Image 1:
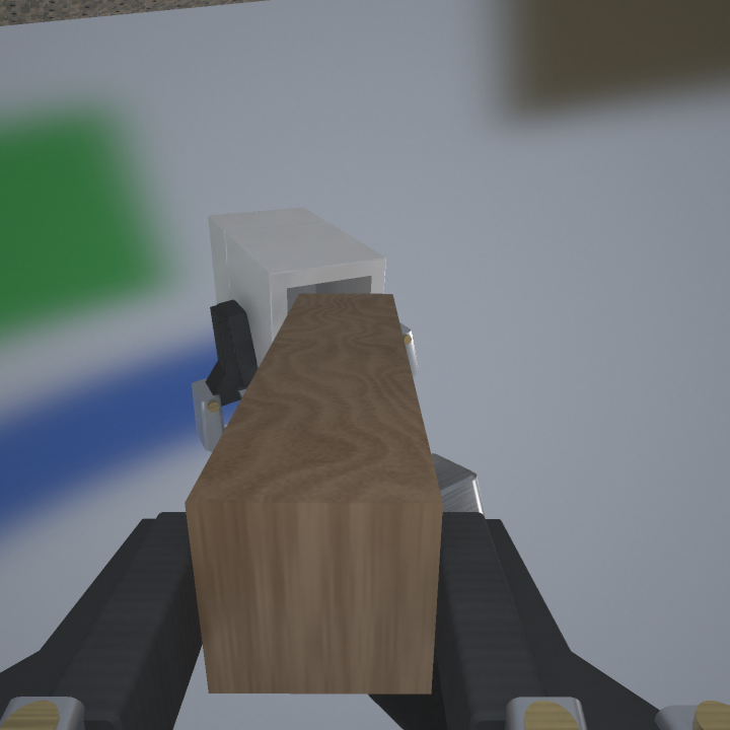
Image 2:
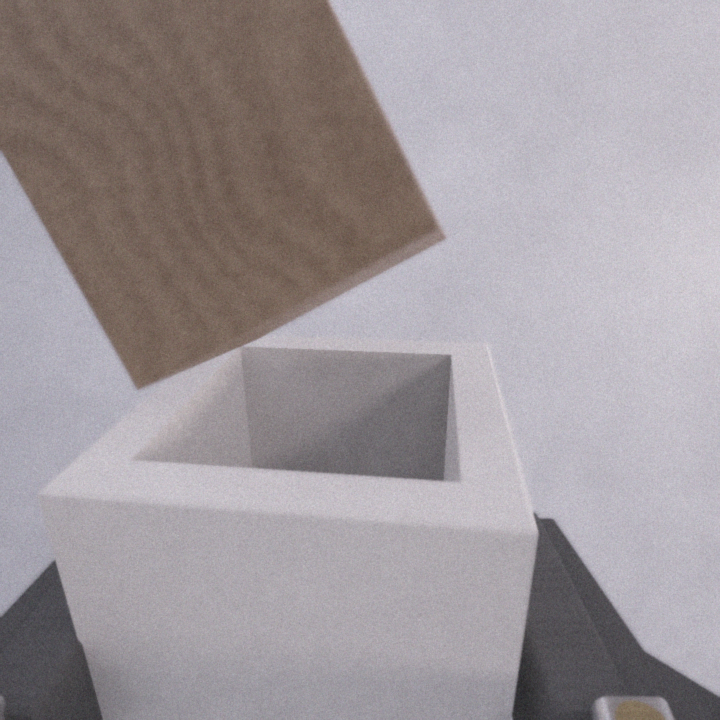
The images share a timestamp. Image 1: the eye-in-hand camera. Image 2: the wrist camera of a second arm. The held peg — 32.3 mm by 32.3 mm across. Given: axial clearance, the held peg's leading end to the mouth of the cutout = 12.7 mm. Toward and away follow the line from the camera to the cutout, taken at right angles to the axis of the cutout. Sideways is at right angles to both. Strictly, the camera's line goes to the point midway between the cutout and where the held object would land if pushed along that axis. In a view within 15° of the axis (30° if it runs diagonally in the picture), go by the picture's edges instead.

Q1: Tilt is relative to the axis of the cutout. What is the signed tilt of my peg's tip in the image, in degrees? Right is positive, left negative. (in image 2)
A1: 26°
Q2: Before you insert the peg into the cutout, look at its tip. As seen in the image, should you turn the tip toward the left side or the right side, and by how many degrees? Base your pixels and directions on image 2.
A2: The left side, 26 degrees
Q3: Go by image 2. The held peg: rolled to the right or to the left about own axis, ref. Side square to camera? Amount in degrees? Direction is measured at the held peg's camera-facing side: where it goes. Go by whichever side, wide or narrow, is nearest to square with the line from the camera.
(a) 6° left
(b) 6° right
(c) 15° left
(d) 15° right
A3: c
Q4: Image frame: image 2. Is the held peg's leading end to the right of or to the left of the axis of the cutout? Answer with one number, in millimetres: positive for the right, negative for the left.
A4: 0.2
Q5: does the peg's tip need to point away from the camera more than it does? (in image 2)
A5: yes
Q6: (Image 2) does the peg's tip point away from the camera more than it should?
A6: no
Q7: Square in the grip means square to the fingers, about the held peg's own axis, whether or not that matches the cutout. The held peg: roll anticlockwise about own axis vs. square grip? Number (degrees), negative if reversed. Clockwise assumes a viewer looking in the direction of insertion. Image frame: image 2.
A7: 0
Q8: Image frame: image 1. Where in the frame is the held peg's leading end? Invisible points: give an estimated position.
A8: [346, 338]
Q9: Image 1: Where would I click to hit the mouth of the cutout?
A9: [330, 324]
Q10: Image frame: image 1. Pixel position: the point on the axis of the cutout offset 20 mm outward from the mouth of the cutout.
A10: [355, 347]
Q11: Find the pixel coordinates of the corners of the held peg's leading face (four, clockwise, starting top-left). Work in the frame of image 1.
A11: [299, 293], [392, 293], [390, 381], [302, 380]
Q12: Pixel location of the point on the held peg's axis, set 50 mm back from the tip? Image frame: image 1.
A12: [340, 392]
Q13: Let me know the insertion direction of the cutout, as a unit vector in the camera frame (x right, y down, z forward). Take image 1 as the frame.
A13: [-0.48, -0.46, 0.75]
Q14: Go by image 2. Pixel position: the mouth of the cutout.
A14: [322, 397]
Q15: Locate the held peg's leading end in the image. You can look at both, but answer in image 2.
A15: [320, 300]
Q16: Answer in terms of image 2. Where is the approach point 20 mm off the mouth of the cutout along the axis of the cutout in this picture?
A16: [316, 238]
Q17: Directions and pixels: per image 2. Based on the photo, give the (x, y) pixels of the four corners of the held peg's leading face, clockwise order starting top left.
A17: [137, 391], [439, 227], [447, 238], [258, 339]
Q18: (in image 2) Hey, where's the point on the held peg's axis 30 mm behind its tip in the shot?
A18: [197, 64]
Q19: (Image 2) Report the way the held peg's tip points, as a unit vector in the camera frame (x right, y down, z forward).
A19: [0.46, 0.88, 0.09]
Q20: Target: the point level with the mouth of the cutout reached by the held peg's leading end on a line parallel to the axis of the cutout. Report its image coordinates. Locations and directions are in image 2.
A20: [324, 397]
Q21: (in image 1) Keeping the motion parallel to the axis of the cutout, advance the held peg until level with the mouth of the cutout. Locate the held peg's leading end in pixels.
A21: [330, 324]
